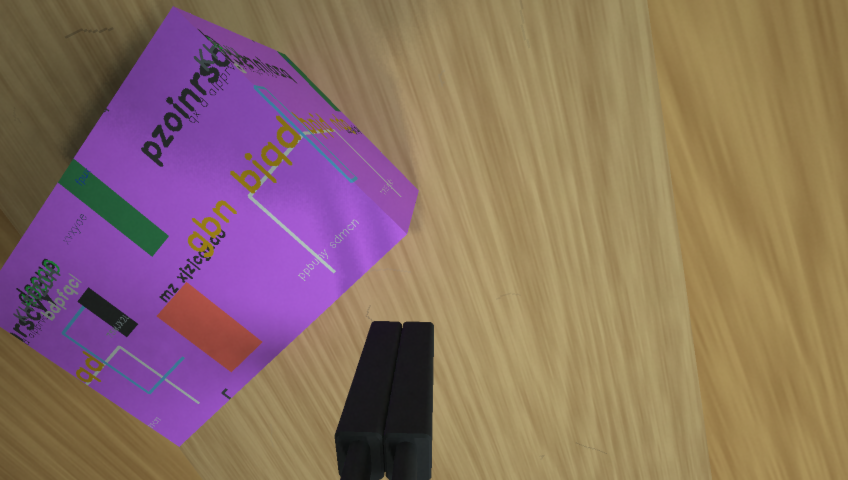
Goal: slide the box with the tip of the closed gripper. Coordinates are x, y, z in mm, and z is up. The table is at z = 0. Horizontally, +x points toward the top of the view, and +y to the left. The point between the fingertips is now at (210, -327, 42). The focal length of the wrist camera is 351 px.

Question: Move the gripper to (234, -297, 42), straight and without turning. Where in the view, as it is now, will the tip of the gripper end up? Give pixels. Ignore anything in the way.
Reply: (294, 262)

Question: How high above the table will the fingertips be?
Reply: 42 mm

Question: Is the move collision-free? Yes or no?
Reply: No

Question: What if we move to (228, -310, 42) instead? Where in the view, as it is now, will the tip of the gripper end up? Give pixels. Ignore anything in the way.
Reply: (340, 284)

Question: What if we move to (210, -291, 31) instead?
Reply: (296, 317)

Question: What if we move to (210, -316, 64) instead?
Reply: (347, 391)

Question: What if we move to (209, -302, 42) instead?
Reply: (318, 340)
